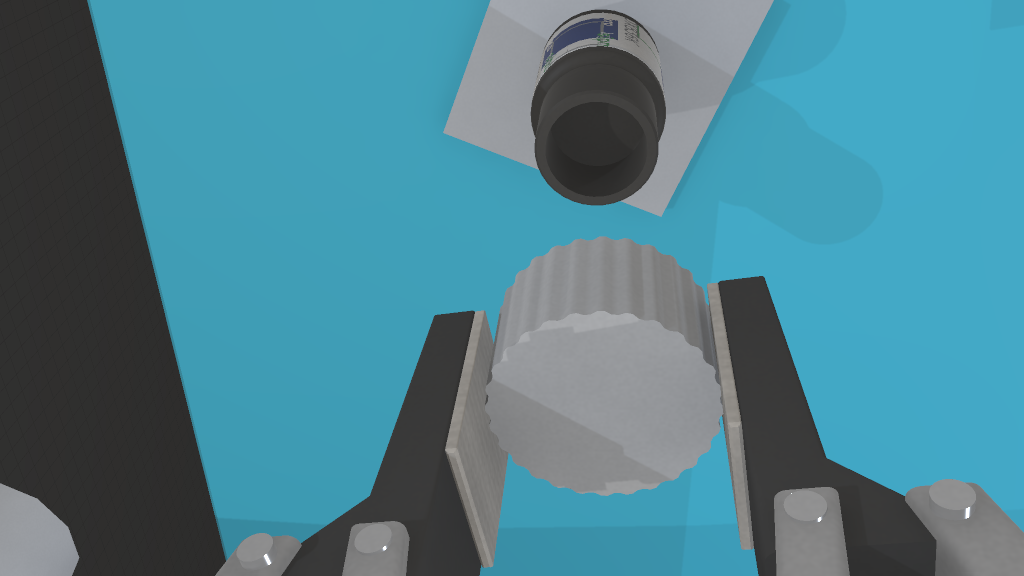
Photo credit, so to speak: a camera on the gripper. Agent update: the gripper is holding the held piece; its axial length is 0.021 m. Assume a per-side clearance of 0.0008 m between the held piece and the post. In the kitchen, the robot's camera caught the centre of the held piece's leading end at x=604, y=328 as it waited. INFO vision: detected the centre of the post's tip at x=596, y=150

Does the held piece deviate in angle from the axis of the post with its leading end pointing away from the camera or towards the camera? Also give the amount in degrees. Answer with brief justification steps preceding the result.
If it were straight, the held piece would be seen about 33° from end-on
It's seen about 35° from end-on
Its tail end leans 35 - 33 = 2° away from the camera, so its leading end points towards the camera
Answer: 2° towards
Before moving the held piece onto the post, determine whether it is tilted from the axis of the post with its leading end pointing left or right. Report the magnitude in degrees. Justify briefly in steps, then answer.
Leading end at x=604, y=328
20 mm back along its center line: x=602, y=403
If it were straight, that would be at x=602, y=400
The difference has a component of 0.4 px right
At about 6.57 px/mm, that's 0.4 / 6.57 = 0.1 mm
Its tail end leans asin(0.1 / 20) = 0° that way
Answer: 0°
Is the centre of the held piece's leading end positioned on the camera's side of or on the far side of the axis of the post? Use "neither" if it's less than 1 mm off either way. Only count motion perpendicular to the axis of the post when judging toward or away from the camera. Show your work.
Leading end at x=604, y=328, post at x=596, y=150
Gap along the axis ≈ 76.9 mm
Pushed straight on, it lands at x=607, y=151
Its miss has a component of 1.0 px away from the camera
Scale that way ≈ 3.89 px/mm
Offset = 1.0 / 3.89 = 0.3 mm
Answer: neither
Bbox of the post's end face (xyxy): [536, 93, 656, 204]
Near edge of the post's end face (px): x=597, y=93
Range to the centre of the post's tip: 23.1 cm
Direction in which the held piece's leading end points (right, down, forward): [0.09, -0.54, 0.84]
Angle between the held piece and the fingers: 0°
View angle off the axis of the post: 23°
